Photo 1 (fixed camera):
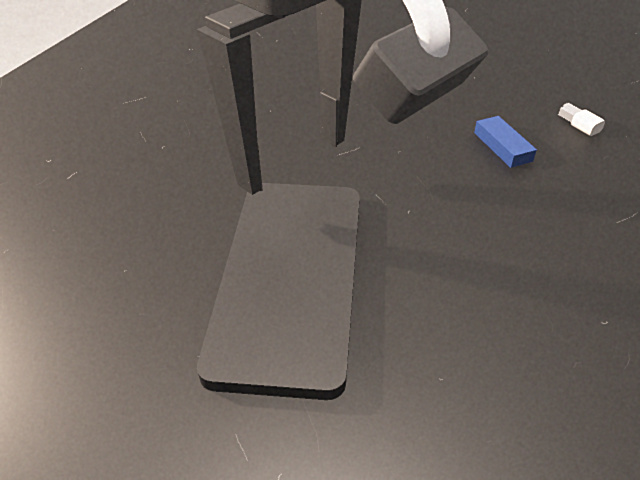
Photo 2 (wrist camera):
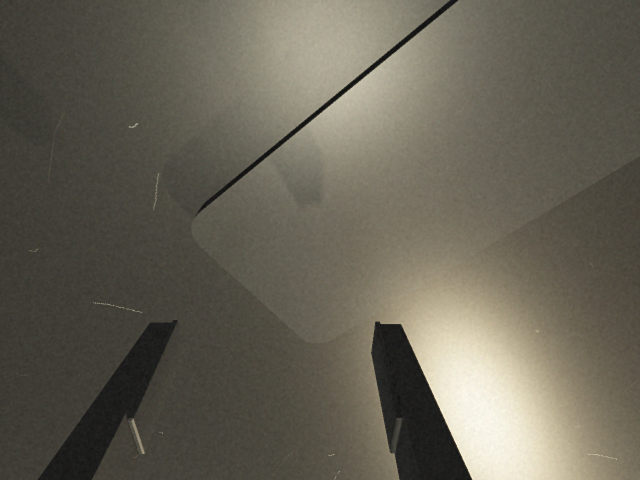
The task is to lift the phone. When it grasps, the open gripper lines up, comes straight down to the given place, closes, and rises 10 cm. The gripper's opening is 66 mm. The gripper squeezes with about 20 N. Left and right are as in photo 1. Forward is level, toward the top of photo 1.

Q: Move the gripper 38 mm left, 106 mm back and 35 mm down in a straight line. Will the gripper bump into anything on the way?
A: Yes.
